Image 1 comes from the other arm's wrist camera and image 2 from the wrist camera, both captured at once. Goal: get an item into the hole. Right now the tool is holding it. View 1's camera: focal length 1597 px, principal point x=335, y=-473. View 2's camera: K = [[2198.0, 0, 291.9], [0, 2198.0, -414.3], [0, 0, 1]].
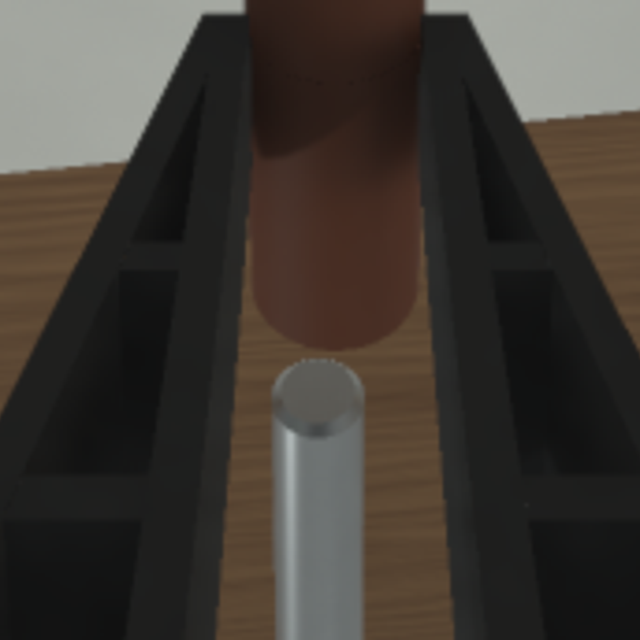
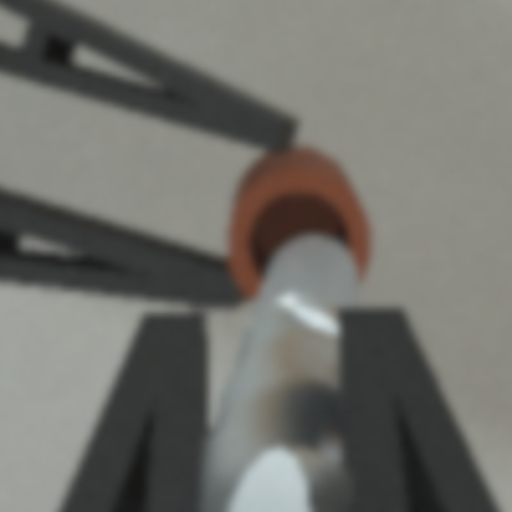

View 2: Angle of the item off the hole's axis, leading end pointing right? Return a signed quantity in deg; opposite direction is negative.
2

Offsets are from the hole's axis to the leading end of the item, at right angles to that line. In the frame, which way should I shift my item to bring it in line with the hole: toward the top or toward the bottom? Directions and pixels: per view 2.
top

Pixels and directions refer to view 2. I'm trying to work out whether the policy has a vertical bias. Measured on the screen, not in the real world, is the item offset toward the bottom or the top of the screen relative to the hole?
Bottom

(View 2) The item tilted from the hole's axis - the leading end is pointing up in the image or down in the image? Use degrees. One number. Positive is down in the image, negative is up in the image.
1
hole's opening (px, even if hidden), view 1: x=335, y=279
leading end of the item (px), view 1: x=317, y=390
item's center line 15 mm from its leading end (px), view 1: x=318, y=527
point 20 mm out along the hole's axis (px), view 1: x=335, y=464
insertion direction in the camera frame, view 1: [0.00, -0.92, -0.38]
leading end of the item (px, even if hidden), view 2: x=313, y=282
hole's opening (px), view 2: x=299, y=243
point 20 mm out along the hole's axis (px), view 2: x=303, y=270
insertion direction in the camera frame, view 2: [-0.01, 0.19, 0.98]
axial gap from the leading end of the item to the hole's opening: 13.4 mm
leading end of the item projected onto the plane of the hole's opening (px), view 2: x=310, y=263
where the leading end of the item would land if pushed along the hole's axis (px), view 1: x=317, y=264
